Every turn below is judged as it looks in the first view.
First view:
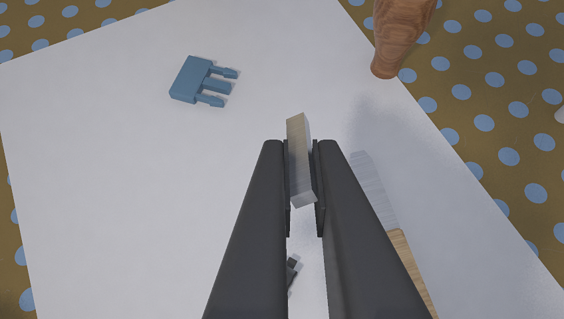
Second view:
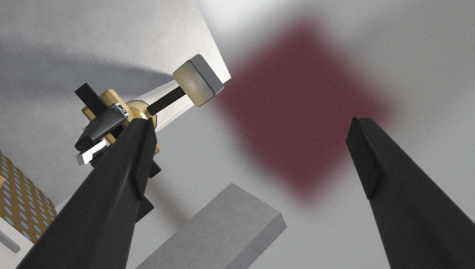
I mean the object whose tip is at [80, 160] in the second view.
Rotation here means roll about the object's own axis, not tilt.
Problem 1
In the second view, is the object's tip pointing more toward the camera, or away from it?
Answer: toward

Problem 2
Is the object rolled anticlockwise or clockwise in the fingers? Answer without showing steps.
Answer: anticlockwise

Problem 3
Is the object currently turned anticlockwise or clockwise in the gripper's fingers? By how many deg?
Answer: 26° anticlockwise
